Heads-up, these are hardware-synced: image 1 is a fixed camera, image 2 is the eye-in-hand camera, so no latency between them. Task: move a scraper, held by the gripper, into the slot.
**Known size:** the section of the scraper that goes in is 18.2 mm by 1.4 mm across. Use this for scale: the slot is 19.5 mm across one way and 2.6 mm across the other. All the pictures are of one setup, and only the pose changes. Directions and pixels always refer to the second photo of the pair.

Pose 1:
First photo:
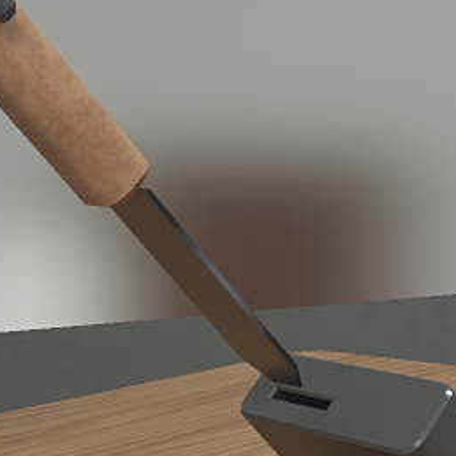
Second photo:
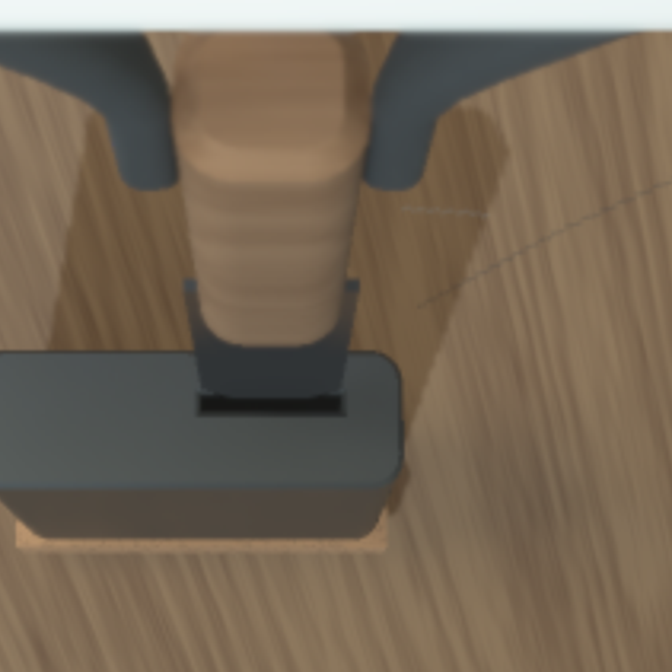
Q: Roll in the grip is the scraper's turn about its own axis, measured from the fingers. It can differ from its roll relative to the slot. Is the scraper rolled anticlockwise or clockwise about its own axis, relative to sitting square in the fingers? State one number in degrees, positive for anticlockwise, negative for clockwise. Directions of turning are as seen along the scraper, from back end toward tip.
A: 0.0
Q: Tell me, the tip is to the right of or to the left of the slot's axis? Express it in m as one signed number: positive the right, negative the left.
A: 0.0000
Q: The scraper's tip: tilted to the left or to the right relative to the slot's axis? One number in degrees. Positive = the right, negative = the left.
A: 0.0
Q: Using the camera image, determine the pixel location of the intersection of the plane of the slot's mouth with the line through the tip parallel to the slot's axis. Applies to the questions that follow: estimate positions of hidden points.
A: [271, 402]
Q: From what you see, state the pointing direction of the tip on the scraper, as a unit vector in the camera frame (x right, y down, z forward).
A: [0.01, 0.28, 0.96]

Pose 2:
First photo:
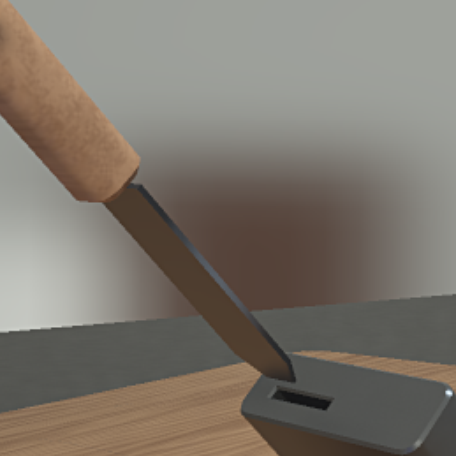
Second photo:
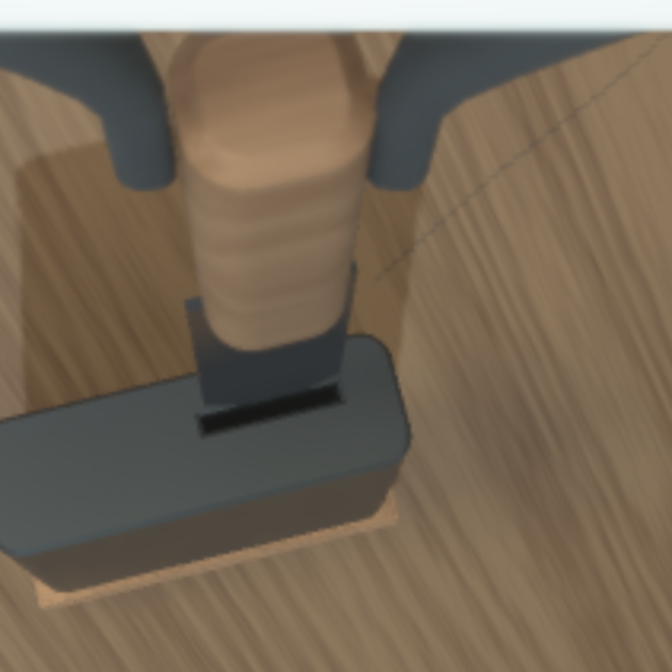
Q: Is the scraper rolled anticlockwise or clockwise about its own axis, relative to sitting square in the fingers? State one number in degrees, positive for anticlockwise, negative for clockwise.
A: 13.9
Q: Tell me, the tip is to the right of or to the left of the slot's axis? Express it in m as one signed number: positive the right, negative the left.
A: 0.0000
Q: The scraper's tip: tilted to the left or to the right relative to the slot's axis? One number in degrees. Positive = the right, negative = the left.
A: 0.1
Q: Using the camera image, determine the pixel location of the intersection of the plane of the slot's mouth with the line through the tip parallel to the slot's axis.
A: [270, 404]
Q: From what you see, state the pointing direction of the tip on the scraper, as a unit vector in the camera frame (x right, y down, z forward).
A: [0.01, 0.28, 0.96]

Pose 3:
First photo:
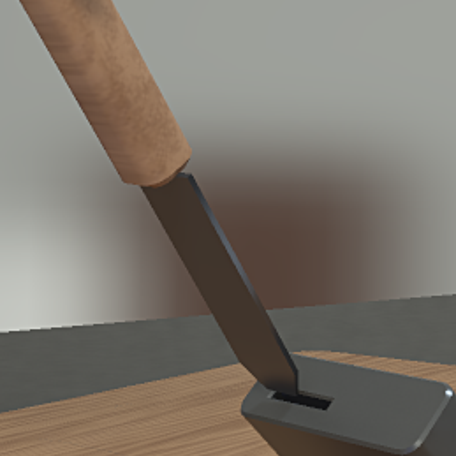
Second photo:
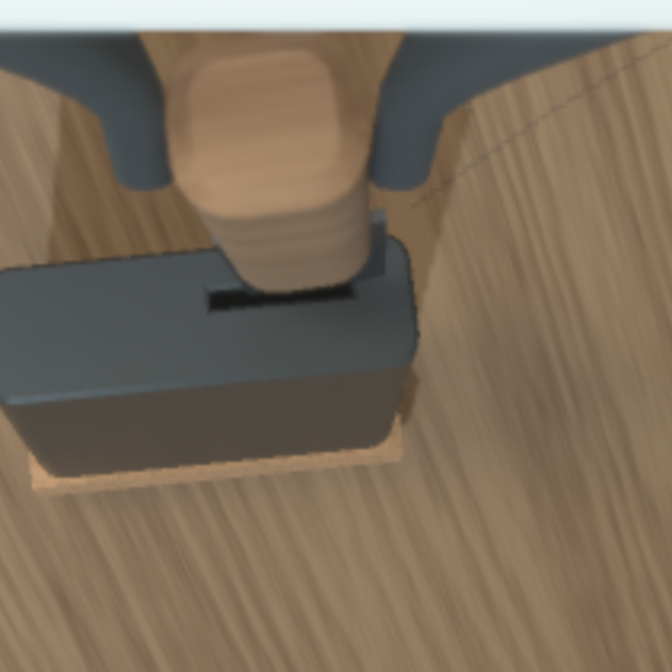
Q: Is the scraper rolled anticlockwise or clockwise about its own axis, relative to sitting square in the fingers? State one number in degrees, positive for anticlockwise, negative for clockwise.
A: 7.7
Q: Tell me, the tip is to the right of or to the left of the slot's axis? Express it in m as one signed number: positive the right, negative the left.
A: 0.0049
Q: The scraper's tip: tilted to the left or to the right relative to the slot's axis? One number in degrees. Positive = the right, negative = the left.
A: 3.1
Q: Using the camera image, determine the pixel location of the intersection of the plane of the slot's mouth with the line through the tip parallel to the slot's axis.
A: [317, 288]
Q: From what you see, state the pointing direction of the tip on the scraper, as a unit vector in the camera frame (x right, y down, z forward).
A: [0.06, 0.14, 0.99]

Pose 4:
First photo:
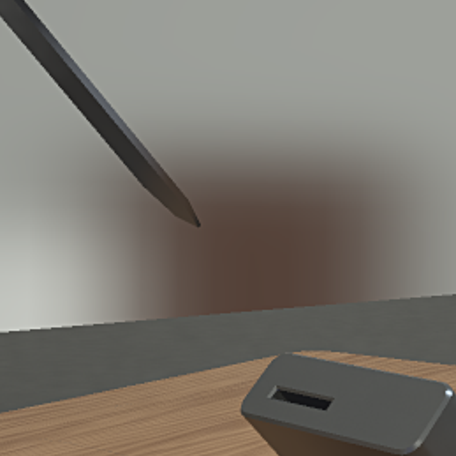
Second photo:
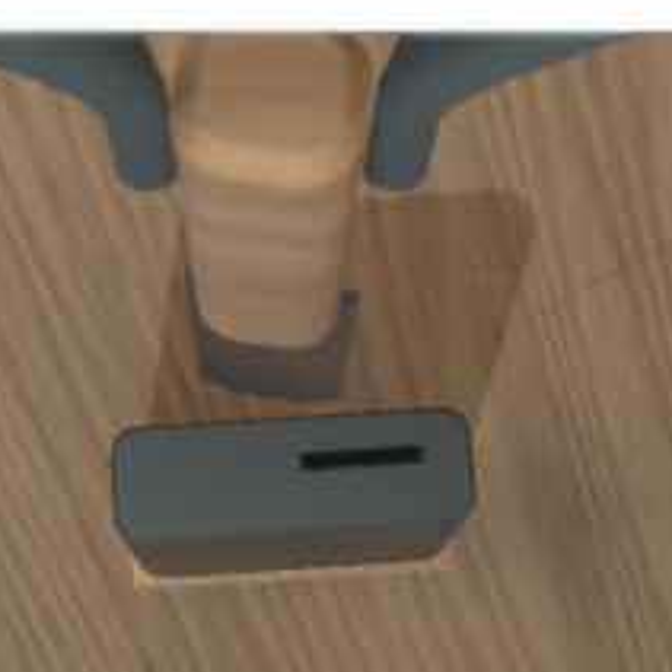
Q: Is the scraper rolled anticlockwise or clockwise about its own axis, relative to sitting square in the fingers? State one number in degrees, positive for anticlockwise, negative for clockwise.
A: -8.8
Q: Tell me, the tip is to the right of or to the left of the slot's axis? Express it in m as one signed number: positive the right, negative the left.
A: -0.0150
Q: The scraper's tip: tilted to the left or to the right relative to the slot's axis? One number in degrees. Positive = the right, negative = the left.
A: 0.0
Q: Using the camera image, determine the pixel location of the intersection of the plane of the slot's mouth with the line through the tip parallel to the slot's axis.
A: [271, 461]
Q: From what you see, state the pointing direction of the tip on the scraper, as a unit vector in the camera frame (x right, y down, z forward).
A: [0.01, 0.28, 0.96]

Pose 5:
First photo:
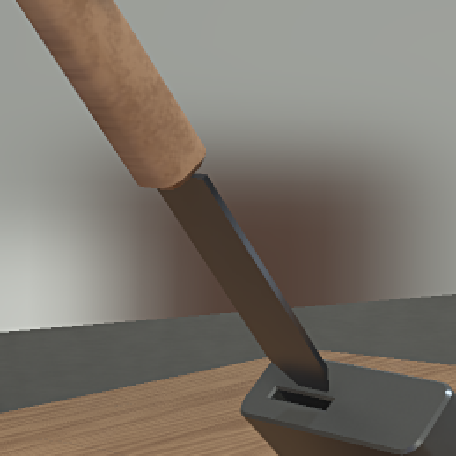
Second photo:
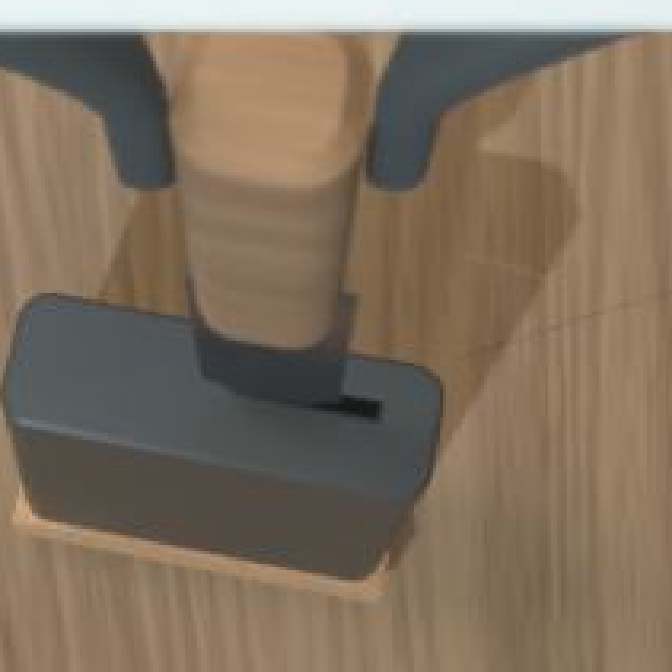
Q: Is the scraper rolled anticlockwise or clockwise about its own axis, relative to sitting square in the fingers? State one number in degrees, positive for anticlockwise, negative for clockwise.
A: -10.2
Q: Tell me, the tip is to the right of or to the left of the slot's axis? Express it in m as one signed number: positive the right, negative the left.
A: -0.0052
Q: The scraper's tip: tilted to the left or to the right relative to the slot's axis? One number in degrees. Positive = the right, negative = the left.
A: 2.1
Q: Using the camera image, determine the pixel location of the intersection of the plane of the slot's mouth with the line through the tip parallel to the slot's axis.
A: [269, 400]
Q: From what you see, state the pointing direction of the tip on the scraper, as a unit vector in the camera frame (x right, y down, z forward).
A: [0.01, 0.28, 0.96]
